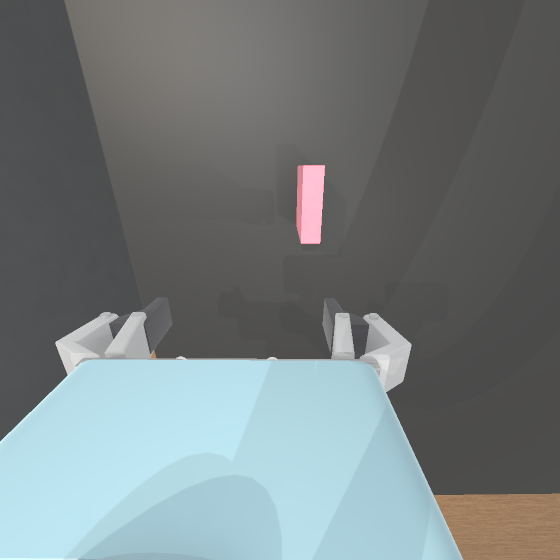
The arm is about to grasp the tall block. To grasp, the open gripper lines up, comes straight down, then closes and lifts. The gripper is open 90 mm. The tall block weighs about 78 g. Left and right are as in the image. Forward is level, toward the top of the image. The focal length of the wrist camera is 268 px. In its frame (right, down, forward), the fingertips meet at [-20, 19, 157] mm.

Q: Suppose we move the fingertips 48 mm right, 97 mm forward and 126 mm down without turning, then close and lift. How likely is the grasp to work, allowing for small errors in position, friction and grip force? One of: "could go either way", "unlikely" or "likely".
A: unlikely
